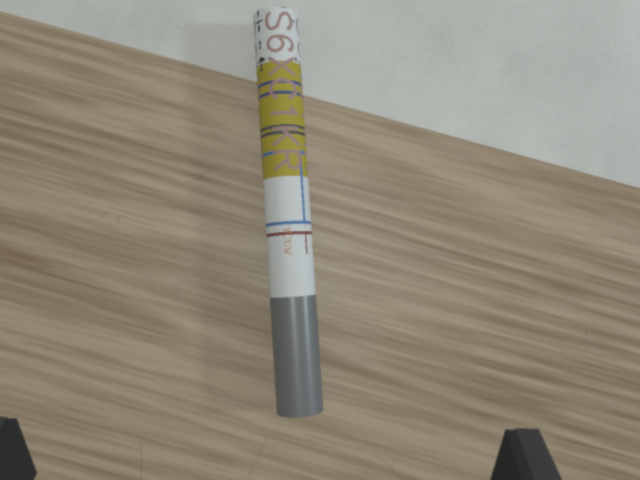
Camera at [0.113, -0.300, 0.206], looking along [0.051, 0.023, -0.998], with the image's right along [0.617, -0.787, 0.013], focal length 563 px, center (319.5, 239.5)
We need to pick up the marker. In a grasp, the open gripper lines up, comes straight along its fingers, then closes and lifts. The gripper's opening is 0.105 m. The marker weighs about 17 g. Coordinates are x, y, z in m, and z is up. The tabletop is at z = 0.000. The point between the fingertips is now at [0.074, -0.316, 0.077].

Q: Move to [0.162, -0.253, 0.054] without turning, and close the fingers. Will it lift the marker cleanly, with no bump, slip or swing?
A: No.
